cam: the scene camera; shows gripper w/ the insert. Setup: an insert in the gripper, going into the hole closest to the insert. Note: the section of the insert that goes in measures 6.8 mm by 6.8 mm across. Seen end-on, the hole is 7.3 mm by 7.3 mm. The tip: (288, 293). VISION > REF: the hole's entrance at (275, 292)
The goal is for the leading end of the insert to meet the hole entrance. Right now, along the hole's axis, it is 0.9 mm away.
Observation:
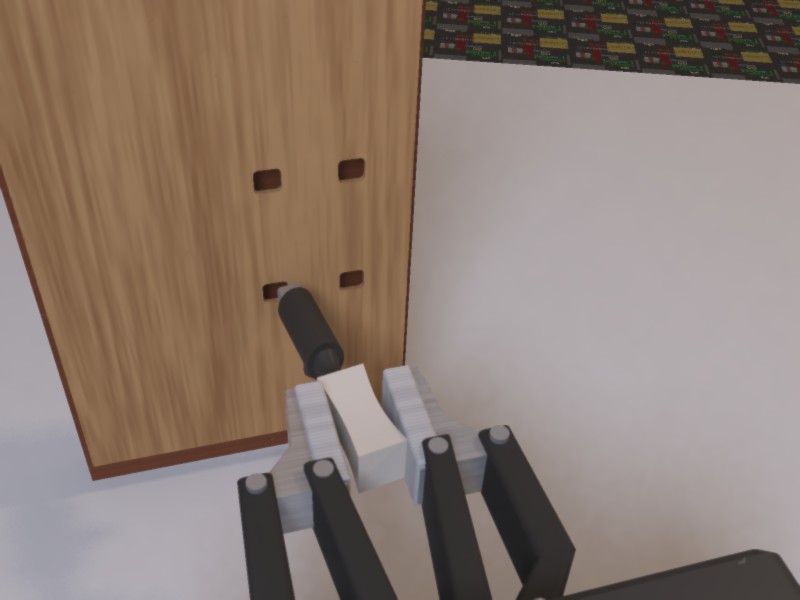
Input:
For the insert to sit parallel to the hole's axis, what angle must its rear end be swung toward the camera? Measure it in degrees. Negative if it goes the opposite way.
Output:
1

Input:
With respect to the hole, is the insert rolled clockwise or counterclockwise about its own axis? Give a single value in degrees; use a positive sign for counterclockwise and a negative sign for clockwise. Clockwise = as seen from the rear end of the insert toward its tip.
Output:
1

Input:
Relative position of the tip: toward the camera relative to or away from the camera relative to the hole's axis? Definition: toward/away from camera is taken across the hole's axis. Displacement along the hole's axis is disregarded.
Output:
Away

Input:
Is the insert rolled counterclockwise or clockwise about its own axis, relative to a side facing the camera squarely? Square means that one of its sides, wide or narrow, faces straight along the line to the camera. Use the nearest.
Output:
Clockwise
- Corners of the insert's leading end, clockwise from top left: (276, 287), (299, 281), (300, 299), (278, 305)
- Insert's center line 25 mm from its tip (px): (320, 351)
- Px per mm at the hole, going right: 3.5
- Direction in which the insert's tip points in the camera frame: [-0.42, -0.62, 0.66]
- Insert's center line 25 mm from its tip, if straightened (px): (306, 354)
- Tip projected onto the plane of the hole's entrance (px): (288, 291)
